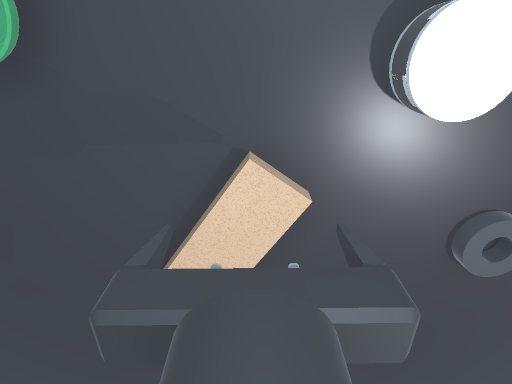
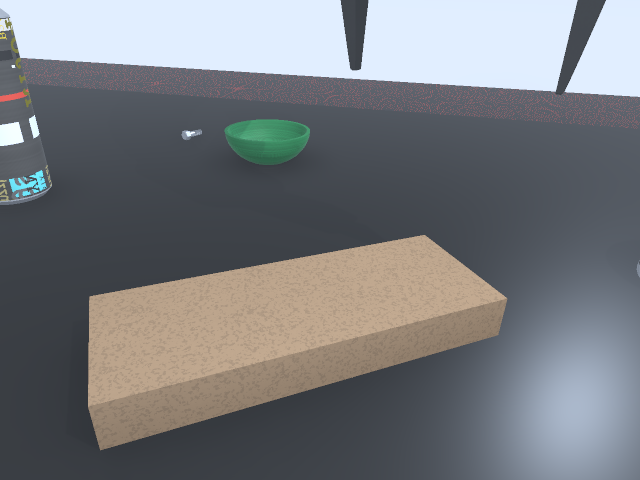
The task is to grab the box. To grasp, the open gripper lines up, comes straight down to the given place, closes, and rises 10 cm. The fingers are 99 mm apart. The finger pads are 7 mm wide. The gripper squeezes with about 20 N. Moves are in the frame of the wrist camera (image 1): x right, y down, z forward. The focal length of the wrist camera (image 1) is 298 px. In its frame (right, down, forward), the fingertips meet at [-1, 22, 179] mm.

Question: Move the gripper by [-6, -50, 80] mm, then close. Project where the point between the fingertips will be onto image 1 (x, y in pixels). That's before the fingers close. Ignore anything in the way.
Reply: [247, 160]

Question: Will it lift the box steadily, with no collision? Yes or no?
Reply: No
